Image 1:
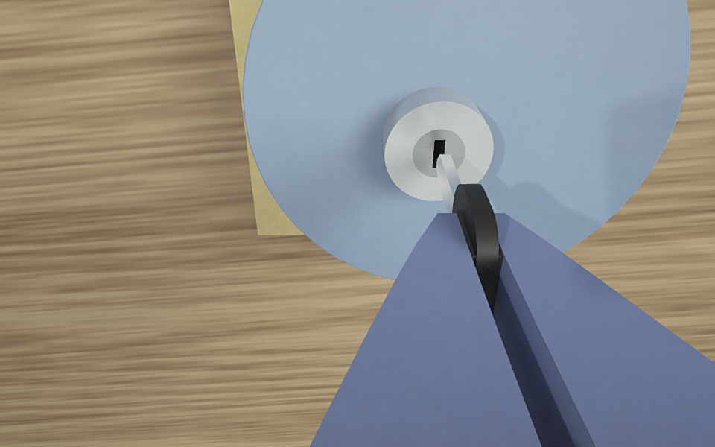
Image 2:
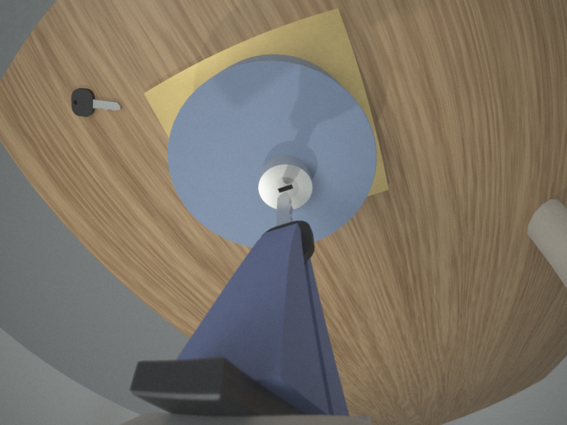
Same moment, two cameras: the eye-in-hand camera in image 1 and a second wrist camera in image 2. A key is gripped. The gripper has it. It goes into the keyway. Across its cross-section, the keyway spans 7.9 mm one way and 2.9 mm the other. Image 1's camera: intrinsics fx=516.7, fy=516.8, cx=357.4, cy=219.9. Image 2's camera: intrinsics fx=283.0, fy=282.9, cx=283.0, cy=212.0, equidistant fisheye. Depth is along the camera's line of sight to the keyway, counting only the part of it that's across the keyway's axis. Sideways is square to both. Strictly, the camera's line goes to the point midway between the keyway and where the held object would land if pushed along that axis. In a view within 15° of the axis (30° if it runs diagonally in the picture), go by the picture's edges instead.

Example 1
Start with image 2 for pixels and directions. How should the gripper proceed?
It's lined up and straight, so push it straight in.
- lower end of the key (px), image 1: (442, 163)
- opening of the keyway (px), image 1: (438, 153)
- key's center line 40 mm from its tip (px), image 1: (472, 259)
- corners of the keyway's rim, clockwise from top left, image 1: (434, 139), (445, 139), (443, 167), (432, 167)
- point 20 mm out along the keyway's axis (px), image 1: (451, 191)
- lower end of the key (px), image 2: (285, 194)
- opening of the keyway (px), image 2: (285, 188)
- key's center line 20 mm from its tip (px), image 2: (285, 218)
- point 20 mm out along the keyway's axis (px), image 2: (285, 210)
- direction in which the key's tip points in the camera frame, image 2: [0.01, -0.59, 0.81]
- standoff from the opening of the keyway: 5.8 mm
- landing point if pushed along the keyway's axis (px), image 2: (285, 188)
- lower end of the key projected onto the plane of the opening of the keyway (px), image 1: (438, 153)
